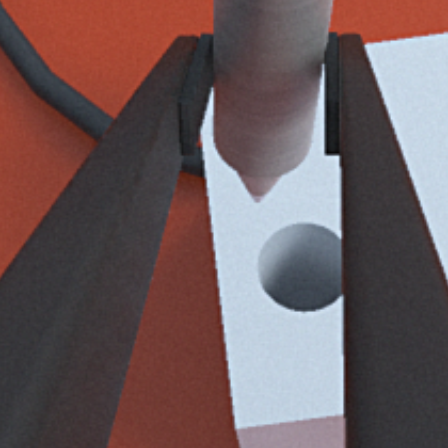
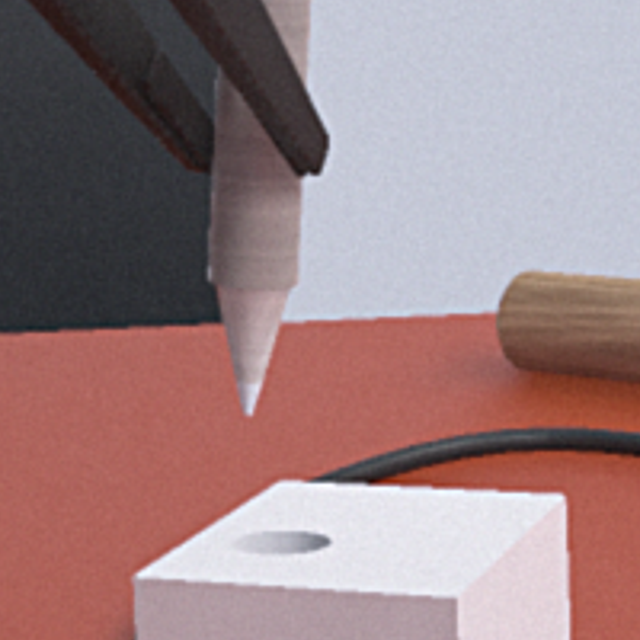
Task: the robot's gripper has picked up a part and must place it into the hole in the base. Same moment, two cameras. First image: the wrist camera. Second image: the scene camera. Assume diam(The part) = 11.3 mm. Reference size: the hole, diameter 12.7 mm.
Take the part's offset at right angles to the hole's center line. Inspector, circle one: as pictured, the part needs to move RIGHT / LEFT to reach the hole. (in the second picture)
Right
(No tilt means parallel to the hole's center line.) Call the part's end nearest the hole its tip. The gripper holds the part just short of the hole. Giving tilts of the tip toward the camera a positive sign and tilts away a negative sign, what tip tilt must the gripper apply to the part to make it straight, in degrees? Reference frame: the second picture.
+2°
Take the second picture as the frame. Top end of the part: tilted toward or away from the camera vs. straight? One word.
toward
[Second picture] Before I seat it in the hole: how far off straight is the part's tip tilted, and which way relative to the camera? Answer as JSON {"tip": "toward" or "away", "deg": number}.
{"tip": "away", "deg": 2}
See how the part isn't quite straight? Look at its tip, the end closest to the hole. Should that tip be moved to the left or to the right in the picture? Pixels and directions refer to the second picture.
Right
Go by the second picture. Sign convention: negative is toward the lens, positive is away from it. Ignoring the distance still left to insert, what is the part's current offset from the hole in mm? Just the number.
5
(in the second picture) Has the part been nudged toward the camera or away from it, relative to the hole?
Away from it
